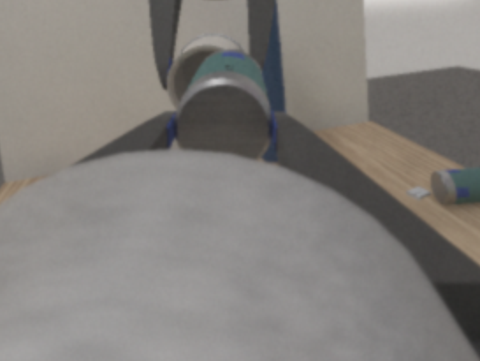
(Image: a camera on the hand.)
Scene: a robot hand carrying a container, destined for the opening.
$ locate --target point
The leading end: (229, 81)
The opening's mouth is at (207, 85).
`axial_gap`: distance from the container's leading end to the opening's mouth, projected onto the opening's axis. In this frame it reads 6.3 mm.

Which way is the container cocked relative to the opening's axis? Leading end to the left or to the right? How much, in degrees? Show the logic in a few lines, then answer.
Leading end at (229, 81)
50 mm back along its center line: (226, 105)
If it were straight, that would be at (225, 107)
The difference has a component of 0.3 px to the right
At about 1.96 px/mm, that's 0.3 / 1.96 = 0.2 mm
Its rear end leans asin(0.2 / 50) = 0° that way
Answer: 0°

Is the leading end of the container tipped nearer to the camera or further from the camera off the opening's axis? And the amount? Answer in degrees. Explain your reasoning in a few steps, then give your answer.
If it were straight, the container would be seen about 16° from end-on
It's seen about 14° from end-on
Its rear end leans 16 - 14 = 2° nearer to the camera, so its leading end points further from the camera
Answer: Further, 2°

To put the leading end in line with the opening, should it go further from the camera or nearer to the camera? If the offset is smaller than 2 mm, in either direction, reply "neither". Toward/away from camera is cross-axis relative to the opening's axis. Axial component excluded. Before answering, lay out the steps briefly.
Leading end at (229, 81), opening at (207, 85)
Gap along the axis ≈ 6.3 mm
Pushed straight in, it lands at (230, 78)
Its miss has a component of 12.5 px nearer to the camera
Scale that way ≈ 1.46 px/mm
Offset = 12.5 / 1.46 = 8.6 mm
Answer: Further
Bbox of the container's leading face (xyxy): [199, 51, 259, 109]
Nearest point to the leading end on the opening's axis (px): (206, 88)
